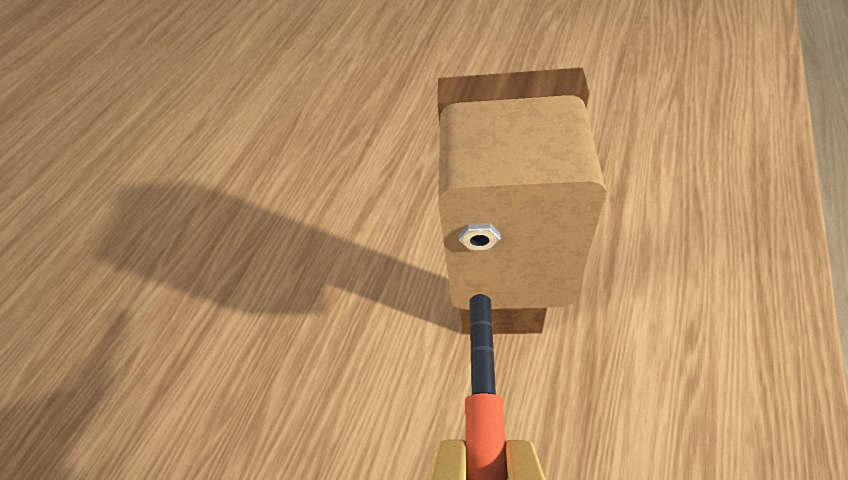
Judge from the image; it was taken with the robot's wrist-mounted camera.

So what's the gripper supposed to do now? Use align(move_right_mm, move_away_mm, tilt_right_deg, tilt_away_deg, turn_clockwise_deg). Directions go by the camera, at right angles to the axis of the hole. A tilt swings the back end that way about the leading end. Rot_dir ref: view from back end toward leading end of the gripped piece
align(0.6, 5.2, 0, 0, 0)
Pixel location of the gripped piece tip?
[480, 297]
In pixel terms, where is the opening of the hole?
[479, 240]
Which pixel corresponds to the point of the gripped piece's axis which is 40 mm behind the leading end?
[485, 440]
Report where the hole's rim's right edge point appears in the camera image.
[489, 240]
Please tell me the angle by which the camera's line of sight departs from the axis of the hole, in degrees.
54 degrees
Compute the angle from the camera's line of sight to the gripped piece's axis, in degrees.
61 degrees
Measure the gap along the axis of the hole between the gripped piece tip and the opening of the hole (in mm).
24 mm
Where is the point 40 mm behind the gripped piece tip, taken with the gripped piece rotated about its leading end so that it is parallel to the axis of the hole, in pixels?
[485, 440]
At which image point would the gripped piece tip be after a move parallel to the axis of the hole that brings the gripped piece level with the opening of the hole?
[477, 231]
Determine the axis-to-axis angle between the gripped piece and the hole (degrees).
0 degrees
